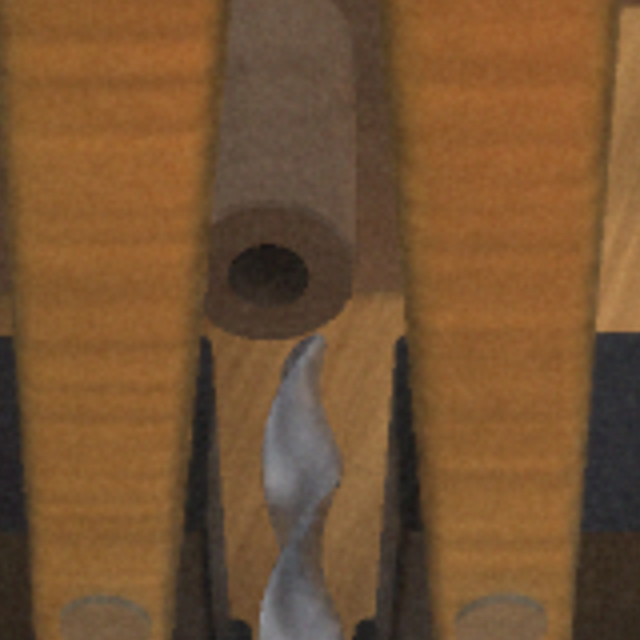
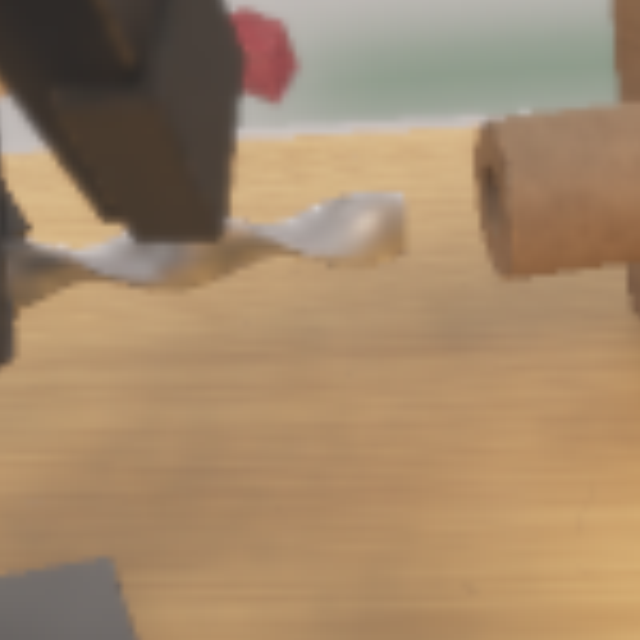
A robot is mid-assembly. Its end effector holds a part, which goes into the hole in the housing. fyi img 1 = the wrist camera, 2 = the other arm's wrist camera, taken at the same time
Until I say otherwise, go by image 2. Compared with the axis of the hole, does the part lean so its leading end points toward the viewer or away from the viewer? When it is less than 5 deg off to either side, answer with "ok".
ok

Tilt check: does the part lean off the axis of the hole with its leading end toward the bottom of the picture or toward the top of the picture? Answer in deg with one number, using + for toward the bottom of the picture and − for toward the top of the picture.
0.0

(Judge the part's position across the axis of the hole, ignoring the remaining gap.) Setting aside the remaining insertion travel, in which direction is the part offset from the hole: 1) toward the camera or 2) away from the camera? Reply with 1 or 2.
1
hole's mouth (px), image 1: (268,277)
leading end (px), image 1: (303,362)
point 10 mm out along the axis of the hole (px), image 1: (267,367)
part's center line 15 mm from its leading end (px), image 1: (302,507)
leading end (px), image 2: (403,223)
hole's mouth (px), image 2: (492,200)
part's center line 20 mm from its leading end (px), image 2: (184,252)
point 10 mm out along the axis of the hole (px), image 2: (387,213)
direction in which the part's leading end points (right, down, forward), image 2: [0.96, -0.13, 0.25]
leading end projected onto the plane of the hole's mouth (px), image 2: (500,211)
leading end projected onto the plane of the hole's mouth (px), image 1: (303,281)

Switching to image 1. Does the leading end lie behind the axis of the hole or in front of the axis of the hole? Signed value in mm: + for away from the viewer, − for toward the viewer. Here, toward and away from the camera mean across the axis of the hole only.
+0.4
